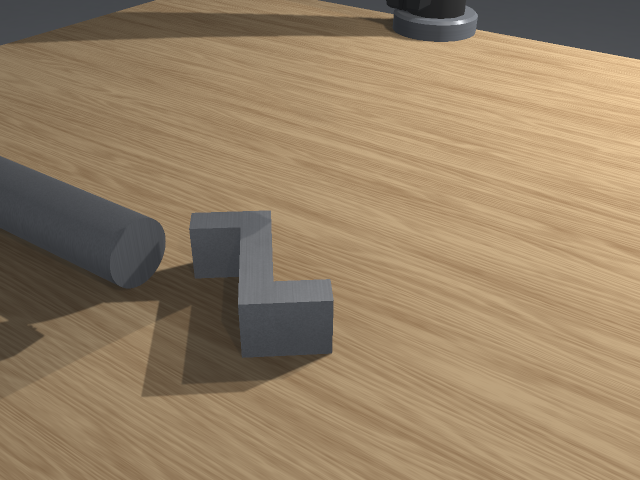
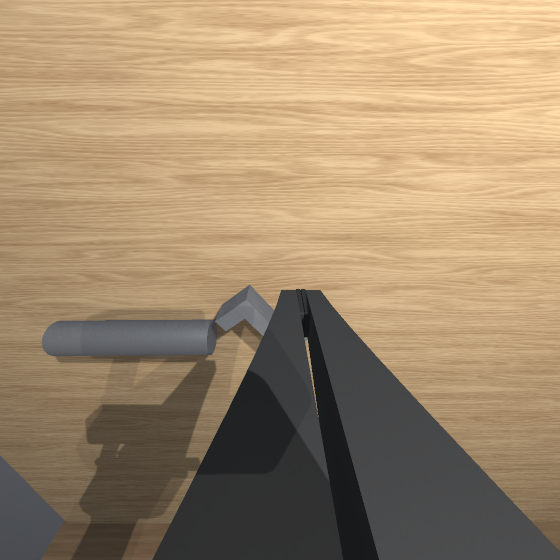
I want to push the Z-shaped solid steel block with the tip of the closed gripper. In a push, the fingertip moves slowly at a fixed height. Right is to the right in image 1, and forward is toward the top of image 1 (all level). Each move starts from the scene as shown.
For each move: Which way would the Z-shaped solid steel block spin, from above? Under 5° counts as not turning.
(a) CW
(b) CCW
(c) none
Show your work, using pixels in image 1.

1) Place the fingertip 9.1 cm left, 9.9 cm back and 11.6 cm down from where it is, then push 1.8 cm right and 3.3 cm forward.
Center of mass: (257, 278)
Path: (210, 325) to (255, 281)
Looking along the push, its line passes 0.1 cm left of the center of mass.
The fingertip meets that side 57° from head-on, so it slides along it, and the force ends up right of the center of mass.
That turns it counterclockwise.
Answer: b

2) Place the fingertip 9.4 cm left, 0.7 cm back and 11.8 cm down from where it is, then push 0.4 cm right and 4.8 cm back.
Center of mass: (257, 278)
Path: (227, 220) to (223, 270)
Looking along the push, its line passes 1.7 cm right of the center of mass.
Pushing on the right turns it counterclockwise.
Answer: b

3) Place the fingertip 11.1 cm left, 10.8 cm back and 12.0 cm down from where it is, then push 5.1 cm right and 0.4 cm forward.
Center of mass: (257, 278)
Path: (162, 344) to (276, 339)
Looking along the push, its line passes 3.8 cm right of the center of mass.
Pushing on the right turns it counterclockwise.
Answer: b

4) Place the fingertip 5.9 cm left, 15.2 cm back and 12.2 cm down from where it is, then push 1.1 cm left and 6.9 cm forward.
Center of mass: (257, 278)
Path: (275, 425) to (261, 313)
The line of the push goes through the center of mass.
That leaves almost no lever to turn it.
Answer: c

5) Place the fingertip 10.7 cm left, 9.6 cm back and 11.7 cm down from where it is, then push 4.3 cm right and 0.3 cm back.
Center of mass: (257, 278)
Path: (176, 321) to (268, 326)
Looking along the push, its line passes 3.1 cm right of the center of mass.
Pushing on the right turns it counterclockwise.
Answer: b
